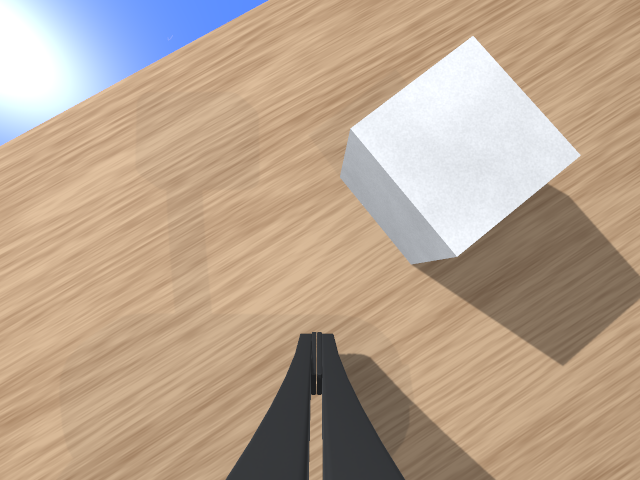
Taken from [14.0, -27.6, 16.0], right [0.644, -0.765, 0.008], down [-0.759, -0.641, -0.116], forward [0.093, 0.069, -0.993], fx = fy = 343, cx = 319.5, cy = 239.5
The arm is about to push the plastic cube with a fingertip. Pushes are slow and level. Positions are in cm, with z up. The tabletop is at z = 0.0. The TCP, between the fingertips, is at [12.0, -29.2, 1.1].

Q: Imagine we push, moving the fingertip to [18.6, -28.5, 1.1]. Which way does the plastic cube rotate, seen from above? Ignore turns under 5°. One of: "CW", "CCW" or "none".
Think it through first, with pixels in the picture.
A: The push goes from [316, 341] to [401, 213].
In the picture, it goes mostly up.
The center of mass is at [437, 168]. Projected to the push's height, it's at [424, 179].
The push's line passes through the center of mass.
Pushing up, through the center of mass, slides it with almost no turn.
Answer: none

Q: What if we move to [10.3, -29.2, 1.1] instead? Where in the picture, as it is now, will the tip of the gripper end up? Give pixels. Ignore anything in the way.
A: [289, 374]
